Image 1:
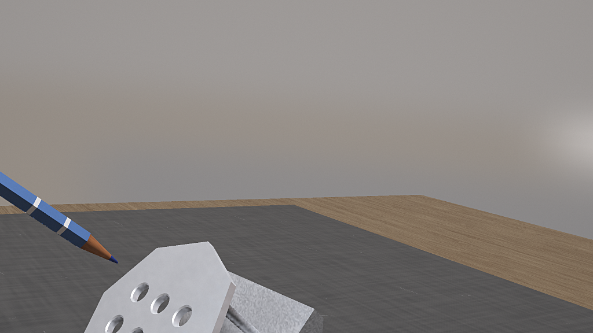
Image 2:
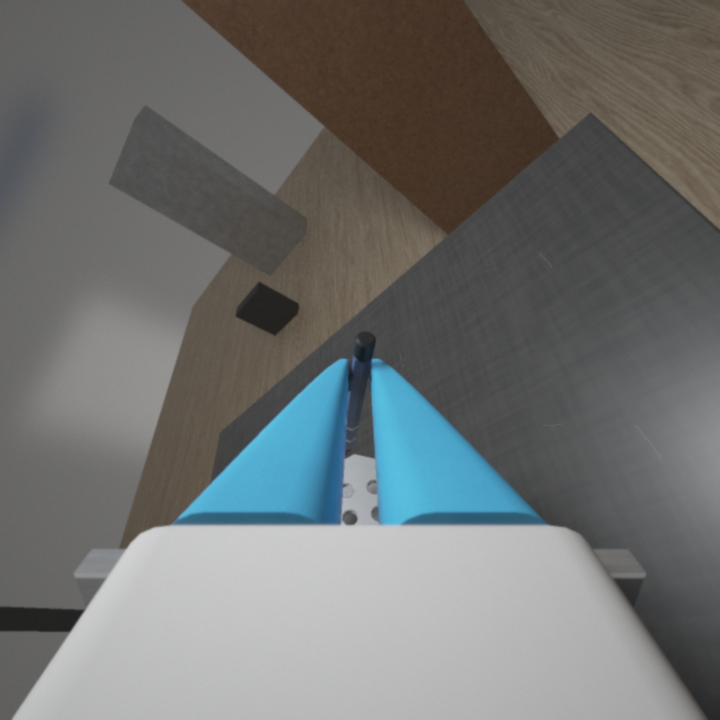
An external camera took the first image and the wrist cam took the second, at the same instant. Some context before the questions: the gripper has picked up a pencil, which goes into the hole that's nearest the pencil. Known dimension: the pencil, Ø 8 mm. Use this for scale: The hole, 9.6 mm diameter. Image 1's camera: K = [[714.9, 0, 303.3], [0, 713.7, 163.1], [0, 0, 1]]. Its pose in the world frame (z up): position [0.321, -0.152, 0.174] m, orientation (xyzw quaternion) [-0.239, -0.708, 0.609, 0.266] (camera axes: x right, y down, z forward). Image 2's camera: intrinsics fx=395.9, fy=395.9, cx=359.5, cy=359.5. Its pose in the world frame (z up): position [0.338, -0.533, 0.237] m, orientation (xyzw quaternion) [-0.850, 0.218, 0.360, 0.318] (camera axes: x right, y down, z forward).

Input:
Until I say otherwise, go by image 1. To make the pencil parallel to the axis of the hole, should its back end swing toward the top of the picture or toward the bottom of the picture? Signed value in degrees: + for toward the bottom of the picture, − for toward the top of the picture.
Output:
-5
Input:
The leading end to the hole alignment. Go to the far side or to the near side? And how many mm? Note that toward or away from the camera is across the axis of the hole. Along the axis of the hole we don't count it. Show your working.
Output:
Image 1: leading end at [117, 262], hole at [182, 315]
Image 2: leading end at [345, 455], hole at [346, 490]
Let g be the gap along the axis, d the offset away from image 1's camera, and s the offset downward in image 1
s ≈ 0.3 mm
In image 1 it looks 33.6 mm out along the axis: 0.79 g + 0.61 d = 33.6
In image 2 it looks 19.7 mm out along the axis: 0.45 g - 0.89 d - 0.03 s = 19.7
Solving: g = 42.9 mm, d = -0.5 mm
So: Far side, 0.5 mm
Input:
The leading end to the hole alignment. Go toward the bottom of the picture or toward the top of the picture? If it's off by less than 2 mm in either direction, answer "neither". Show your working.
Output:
Leading end at [117, 262], hole at [182, 315]
Gap along the axis ≈ 42.8 mm
Pushed straight in, it lands at [182, 316]
Its miss has a component of 0.7 px toward the bottom of the picture
Scale that way ≈ 2.37 px/mm
Offset = 0.7 / 2.37 = 0.3 mm
So: neither
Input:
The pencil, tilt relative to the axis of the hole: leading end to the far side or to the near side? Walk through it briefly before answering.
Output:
Leading end at [117, 262]
50 mm back along its center line: [12, 192]
If it were straight, that would be at [26, 186]
The difference has a component of 7.3 px to the far side
At about 1.06 px/mm, that's 7.3 / 1.06 = 6.9 mm
Its back end leans asin(6.9 / 50) = 8° that way, so its leading end points to the near side
So: Near side
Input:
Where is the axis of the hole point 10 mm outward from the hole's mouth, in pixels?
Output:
[167, 304]
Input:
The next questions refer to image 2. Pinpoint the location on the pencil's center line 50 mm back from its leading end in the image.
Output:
[352, 415]
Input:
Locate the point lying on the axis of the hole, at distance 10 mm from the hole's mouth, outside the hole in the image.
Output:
[346, 483]
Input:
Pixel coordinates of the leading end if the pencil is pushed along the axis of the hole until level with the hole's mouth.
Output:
[347, 489]
